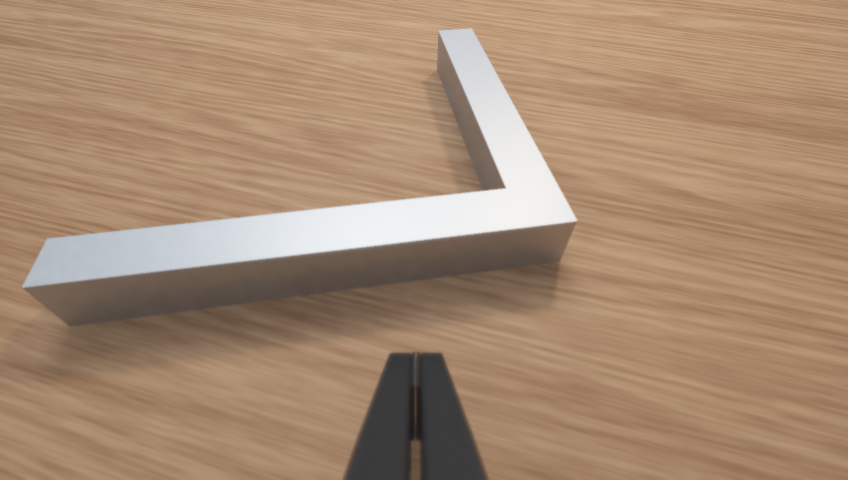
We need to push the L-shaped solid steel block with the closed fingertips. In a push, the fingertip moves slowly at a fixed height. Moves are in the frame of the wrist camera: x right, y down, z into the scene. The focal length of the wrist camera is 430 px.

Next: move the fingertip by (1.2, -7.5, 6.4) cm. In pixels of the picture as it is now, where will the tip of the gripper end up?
(449, 136)

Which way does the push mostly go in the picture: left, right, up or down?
up

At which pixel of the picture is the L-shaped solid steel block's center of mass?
(405, 180)

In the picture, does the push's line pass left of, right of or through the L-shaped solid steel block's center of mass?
Right of it

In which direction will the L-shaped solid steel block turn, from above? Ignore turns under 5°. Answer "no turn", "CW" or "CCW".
CCW

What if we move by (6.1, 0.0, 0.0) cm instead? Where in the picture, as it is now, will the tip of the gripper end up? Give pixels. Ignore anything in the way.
(664, 376)

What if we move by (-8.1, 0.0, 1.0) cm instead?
(114, 364)

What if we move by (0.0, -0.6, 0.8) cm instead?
(416, 344)

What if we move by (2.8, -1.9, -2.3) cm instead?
(561, 316)
